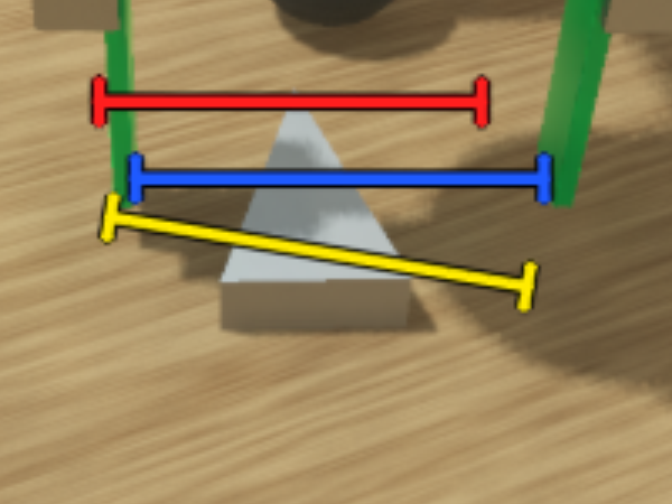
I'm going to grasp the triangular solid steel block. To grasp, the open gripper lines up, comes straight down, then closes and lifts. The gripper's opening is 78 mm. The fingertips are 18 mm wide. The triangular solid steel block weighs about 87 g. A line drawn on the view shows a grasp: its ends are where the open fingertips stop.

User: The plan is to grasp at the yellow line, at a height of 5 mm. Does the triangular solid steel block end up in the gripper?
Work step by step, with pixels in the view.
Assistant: Open fingertips: (110, 217) and (527, 286)
Way in: clear.
The fingers overlap it by 7 mm from their tips.
Width at the pads: 29 mm
Once gripped, the pads press on it about 15° from head-on.
Weight: about 87 g
Center of mass: (306, 234), 4 mm horizontally from the middle of where it's gripped
The pads can hold that.
Answer: Yes
